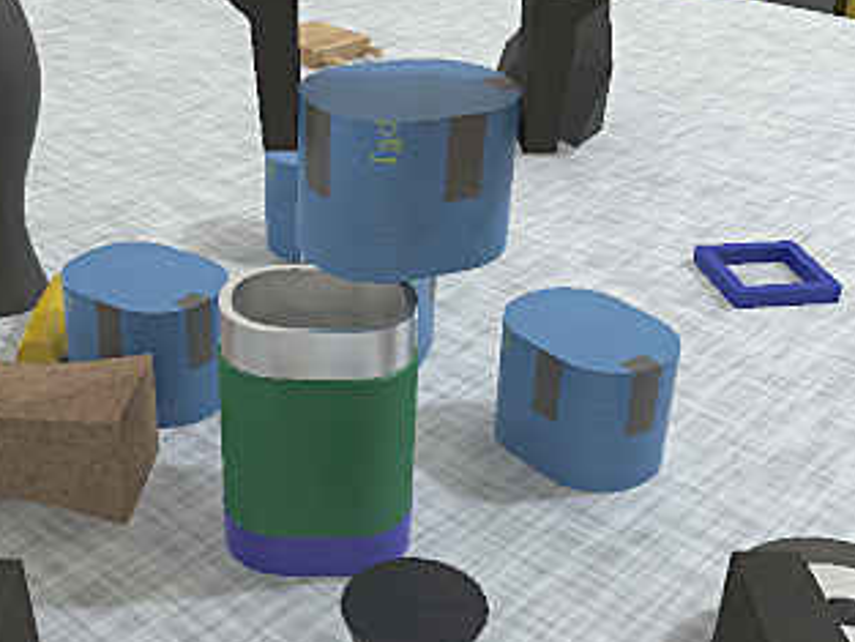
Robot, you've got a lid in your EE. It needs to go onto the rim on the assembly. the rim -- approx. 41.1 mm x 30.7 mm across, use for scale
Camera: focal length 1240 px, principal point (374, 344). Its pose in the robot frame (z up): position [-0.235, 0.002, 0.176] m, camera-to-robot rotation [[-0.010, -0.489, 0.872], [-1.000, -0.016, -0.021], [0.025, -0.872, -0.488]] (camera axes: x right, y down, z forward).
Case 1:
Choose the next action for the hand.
Twist the lid 25° clockwise, as seen from its upper end. Move the lid 17 mm to the left and 15 mm nearer to the camera. Then push it straight on.

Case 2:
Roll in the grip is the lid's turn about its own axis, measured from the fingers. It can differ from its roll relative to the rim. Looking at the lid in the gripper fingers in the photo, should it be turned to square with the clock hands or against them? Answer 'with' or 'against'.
with

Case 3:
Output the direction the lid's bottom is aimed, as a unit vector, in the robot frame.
[0.02, 0.01, -1.00]

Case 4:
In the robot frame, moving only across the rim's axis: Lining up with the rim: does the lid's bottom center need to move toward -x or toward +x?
-x

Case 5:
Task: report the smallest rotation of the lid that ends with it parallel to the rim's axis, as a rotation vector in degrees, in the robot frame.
[-1, 1, 0]
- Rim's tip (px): (318, 297)
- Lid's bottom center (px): (402, 242)
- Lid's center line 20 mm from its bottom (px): (406, 154)
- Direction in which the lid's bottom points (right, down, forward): [-0.04, 0.86, 0.51]
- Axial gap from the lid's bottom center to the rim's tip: 6 mm
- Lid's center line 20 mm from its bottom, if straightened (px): (405, 153)
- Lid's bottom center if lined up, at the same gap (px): (318, 269)
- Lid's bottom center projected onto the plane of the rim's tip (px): (401, 268)
